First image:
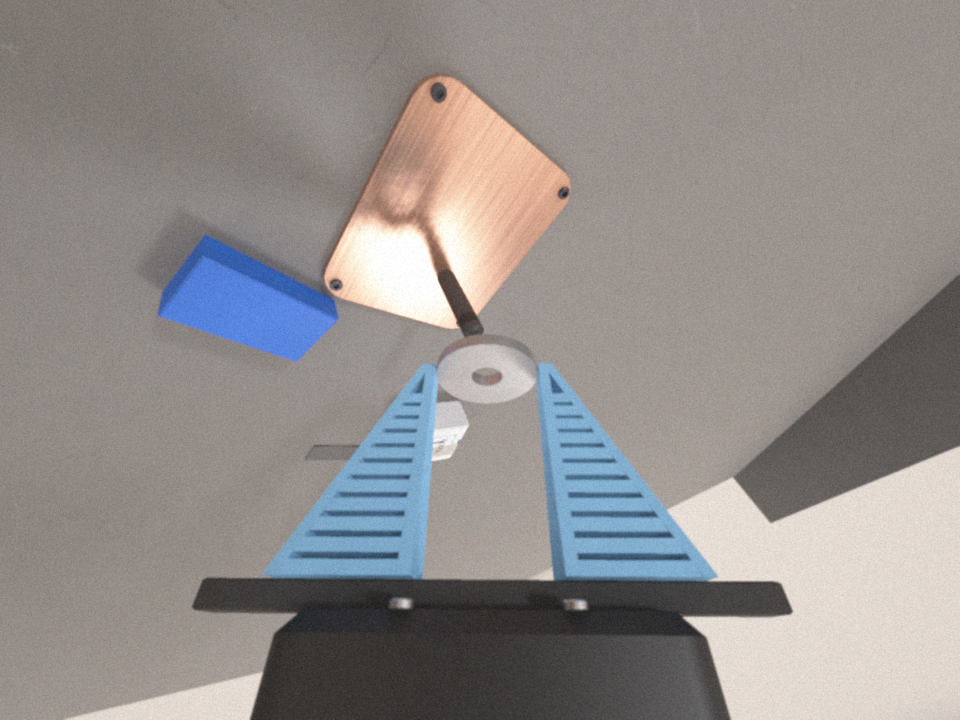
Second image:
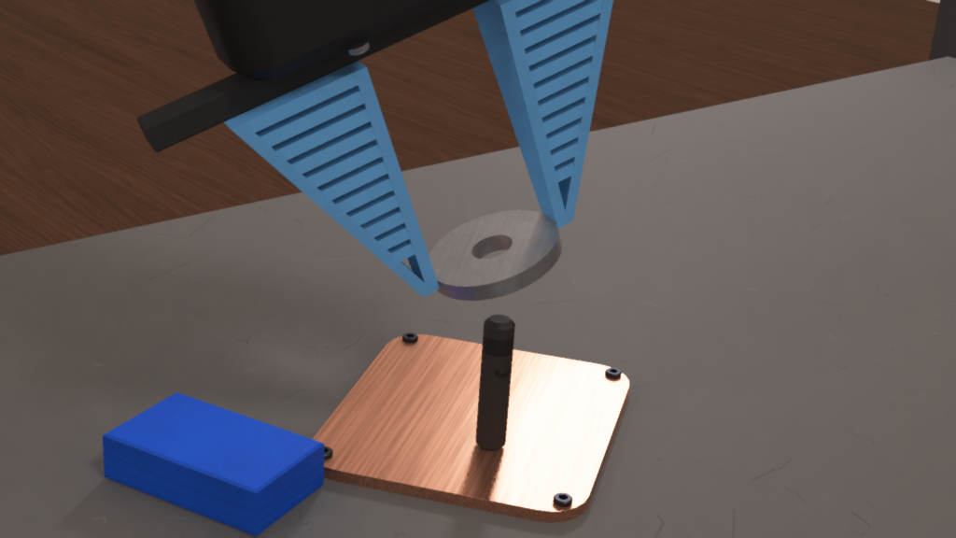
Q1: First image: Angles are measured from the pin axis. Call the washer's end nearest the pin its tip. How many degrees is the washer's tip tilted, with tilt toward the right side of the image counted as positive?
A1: 20.7°
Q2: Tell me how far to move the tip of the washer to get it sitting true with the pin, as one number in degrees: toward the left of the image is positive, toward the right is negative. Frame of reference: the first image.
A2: 20.7°
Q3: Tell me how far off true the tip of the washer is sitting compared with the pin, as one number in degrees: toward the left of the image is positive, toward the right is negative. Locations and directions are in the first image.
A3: -20.7°
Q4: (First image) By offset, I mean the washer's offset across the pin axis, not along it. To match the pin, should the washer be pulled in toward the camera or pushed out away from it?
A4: Pushed out
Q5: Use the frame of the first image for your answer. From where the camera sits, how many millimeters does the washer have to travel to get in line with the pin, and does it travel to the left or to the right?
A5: 1.3 mm, to the right
